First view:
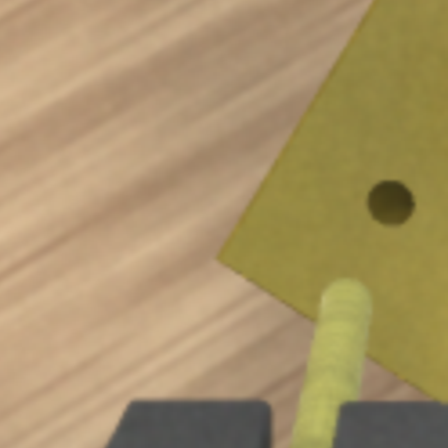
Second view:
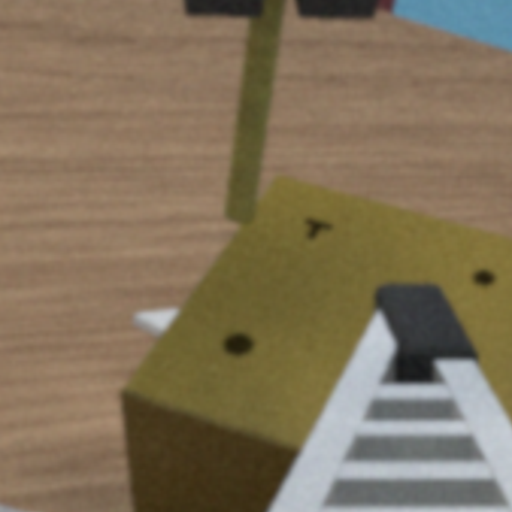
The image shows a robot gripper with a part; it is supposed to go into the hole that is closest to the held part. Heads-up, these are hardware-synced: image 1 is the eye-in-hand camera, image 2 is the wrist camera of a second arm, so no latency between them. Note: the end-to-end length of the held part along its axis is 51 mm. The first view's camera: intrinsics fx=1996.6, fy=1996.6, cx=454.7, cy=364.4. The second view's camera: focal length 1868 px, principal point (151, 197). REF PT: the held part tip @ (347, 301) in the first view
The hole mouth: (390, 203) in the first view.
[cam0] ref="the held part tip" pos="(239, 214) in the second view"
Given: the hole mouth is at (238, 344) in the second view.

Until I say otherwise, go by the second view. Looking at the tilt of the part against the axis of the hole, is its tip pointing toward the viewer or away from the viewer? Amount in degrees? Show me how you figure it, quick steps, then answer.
If it were straight, the part would be seen about 49° from end-on
It's seen about 48° from end-on
Its back end leans 49 - 48 = 1° toward the viewer, so its tip points away from the viewer
Answer: away, 1°
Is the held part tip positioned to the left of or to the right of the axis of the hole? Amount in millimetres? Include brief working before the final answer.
Tip at (239, 214), hole at (238, 344)
Gap along the axis ≈ 26.1 mm
Pushed straight in, it lands at (245, 349)
Its miss has a component of 7.4 px to the right
Scale that way ≈ 6.8 px/mm
Offset = 7.4 / 6.8 = 1.1 mm
Answer: right, 1.1 mm
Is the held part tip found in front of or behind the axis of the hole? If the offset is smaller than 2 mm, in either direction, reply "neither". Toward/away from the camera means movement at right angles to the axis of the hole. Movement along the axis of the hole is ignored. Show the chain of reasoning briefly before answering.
The second view: tip at (239, 214), hole at (238, 344)
The first view: tip at (347, 301), hole at (390, 203)
Let g be the gap along the axis, d the offset away from the second view's camera, and s the offset to the right in the second view
s ≈ 1.1 mm
In the second view it looks 17.8 mm out along the axis: 0.71 g + 0.7 d = 17.8
In the first view it looks 9.0 mm out along the axis: 0.33 g - 0.84 d - 0.44 s = 9.0
Solving: g = 26.1 mm, d = -1.0 mm
Answer: neither
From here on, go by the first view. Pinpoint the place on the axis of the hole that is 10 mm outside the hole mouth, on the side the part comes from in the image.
(371, 233)
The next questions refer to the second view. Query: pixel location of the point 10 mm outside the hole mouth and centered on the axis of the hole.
(235, 294)
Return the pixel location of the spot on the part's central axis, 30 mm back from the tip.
(263, 39)
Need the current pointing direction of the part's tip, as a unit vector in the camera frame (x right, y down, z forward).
[-0.07, 0.75, 0.66]
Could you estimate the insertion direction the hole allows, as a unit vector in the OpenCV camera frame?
[0.07, 0.76, 0.64]
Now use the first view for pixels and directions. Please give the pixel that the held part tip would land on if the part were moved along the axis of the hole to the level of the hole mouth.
(401, 215)
